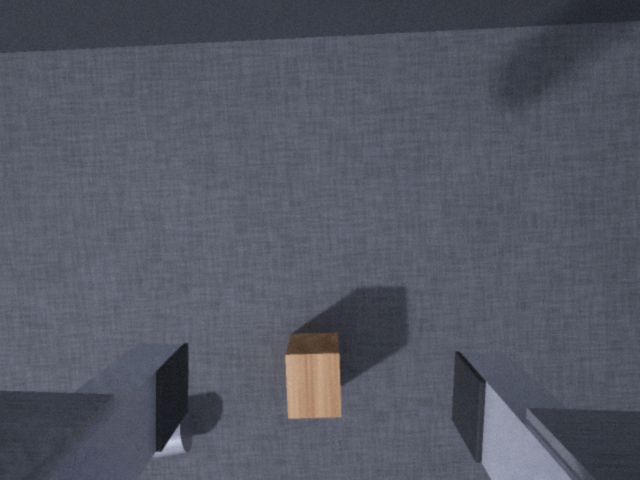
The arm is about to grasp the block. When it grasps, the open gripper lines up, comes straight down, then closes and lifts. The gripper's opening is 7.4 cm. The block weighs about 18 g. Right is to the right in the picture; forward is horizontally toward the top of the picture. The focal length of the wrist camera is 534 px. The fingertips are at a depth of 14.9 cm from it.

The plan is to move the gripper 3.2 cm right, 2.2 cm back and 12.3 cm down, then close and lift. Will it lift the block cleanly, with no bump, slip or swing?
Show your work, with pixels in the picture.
Open fingertips: (313, 339) and (458, 344)
Their height above the table: 1.3 cm
Way in: a finger hits the block at (309, 353).
Answer: No

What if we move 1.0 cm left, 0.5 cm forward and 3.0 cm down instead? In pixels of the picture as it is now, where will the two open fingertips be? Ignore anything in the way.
(181, 332) and (401, 339)

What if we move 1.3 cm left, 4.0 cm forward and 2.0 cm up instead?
(109, 242) and (421, 251)
